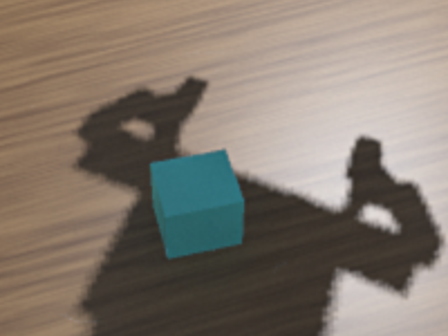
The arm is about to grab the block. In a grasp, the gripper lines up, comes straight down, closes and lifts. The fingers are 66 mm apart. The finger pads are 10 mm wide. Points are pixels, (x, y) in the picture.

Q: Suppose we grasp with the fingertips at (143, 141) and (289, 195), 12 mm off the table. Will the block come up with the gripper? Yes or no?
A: No
